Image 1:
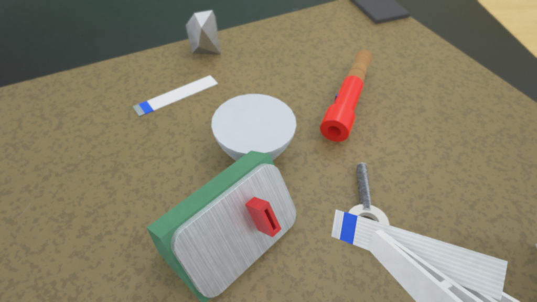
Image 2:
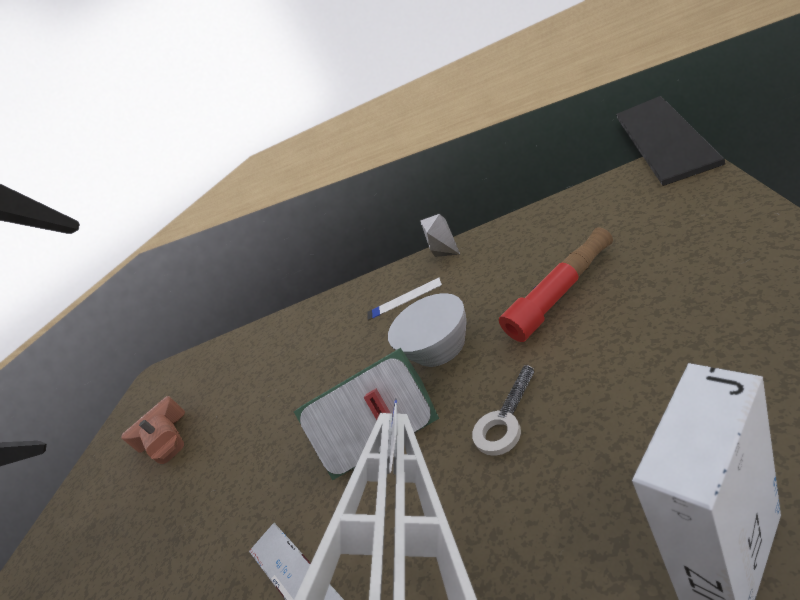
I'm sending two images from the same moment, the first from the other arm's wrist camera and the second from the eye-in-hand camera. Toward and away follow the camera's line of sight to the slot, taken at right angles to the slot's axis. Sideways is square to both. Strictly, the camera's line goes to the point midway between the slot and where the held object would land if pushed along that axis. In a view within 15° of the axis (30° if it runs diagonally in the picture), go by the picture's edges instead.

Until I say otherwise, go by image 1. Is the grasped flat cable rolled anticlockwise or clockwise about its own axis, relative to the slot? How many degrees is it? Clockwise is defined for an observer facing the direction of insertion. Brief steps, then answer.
Across its tip, its midline runs from (332, 236) to (336, 209)
Matched to the slot, that would run from (337, 232) to (330, 212)
So it's rolled about 39° clockwise
Answer: 39° clockwise

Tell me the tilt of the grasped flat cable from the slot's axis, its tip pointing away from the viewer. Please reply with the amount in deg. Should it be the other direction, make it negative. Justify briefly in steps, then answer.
If it were straight, the grasped flat cable would be seen about 51° from end-on
It's seen about 54° from end-on
Its tail end leans 54 - 51 = 3° away from the viewer, so its tip points toward the viewer
Answer: -3

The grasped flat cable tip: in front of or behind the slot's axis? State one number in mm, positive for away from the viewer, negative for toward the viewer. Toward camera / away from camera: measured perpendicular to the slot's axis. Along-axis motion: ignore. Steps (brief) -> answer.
Image 1: tip at (334, 222), slot at (270, 219)
Image 2: tip at (394, 411), slot at (377, 409)
Let g be the gap along the axis, d the offset away from image 1's camera, and s the offset downward in image 1
s ≈ -8.1 mm
In image 1 it looks 23.3 mm out along the axis: 0.67 g + 0.74 d + 0.03 s = 23.3
In image 2 it looks 6.6 mm across the axis (right is positive): 1.0 d + 0.05 s = 6.6
Solving: g = 27.4 mm, d = 7.0 mm
Answer: 7.0

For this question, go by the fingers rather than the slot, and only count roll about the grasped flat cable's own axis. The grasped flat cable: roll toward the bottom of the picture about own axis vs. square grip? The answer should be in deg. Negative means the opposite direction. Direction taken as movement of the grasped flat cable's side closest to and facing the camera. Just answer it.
-6

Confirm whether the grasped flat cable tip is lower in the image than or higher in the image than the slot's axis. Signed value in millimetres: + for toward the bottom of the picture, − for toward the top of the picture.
-8.1

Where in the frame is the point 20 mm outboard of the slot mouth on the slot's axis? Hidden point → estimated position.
(302, 233)

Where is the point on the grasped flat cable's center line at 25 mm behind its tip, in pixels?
(392, 242)

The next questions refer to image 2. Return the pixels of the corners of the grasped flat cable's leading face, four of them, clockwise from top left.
(394, 398), (397, 398), (393, 424), (391, 423)

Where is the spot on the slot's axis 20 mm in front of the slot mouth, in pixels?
(372, 418)

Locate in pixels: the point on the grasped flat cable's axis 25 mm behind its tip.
(393, 426)

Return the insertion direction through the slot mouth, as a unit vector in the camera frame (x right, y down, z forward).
[0.05, 0.03, 1.00]

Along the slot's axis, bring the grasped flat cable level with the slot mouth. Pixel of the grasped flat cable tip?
(397, 399)

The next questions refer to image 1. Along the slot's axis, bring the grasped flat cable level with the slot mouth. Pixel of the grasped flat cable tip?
(288, 206)
